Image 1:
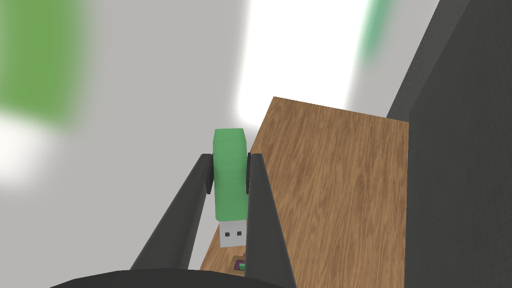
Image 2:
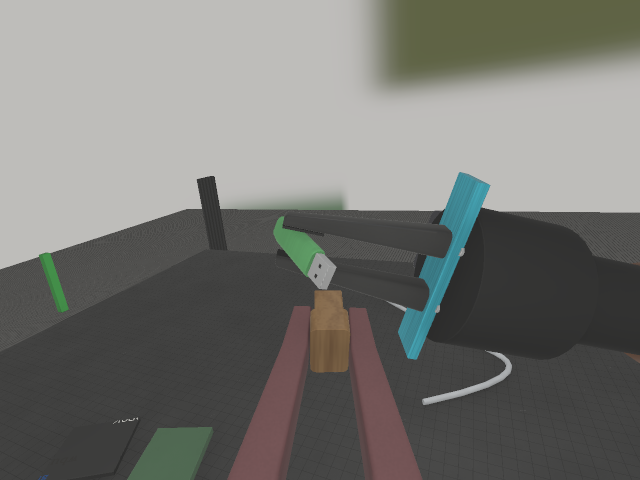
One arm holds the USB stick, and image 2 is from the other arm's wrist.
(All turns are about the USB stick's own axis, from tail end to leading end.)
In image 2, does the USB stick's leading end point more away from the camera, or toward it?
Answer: toward
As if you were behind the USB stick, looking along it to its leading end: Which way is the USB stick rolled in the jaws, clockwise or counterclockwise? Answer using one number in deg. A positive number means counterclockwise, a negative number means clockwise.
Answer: +9
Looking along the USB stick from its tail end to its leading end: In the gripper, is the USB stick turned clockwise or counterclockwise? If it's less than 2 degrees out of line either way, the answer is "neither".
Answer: counterclockwise
